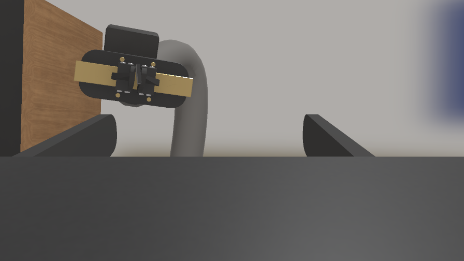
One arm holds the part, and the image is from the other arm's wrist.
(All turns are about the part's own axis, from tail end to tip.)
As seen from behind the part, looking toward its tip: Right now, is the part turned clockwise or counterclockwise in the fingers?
clockwise
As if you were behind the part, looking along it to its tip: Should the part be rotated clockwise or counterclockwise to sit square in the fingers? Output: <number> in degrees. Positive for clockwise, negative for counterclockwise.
-12
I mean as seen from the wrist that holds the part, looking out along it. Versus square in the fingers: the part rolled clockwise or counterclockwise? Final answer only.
clockwise
